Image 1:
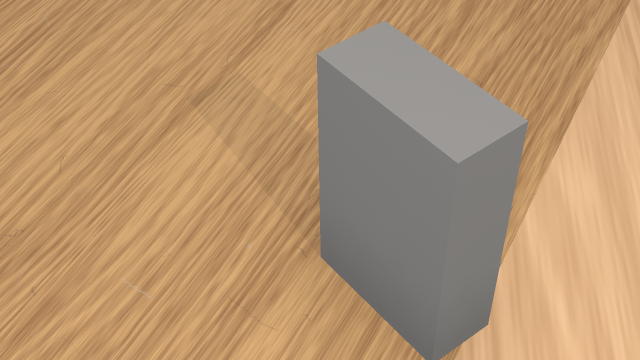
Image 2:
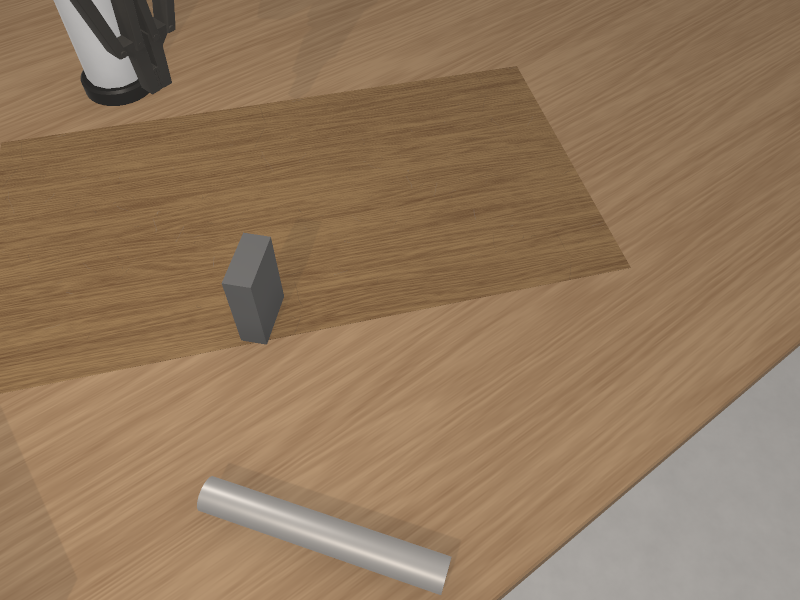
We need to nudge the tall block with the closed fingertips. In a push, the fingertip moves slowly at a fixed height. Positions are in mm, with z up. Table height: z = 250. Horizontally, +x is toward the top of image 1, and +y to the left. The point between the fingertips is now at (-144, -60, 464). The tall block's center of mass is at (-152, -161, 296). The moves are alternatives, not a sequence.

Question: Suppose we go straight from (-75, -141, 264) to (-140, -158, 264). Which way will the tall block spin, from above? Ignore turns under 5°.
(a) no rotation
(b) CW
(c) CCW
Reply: a

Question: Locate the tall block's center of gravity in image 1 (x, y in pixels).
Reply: (408, 199)

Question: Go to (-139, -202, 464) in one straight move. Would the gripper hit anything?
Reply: No.
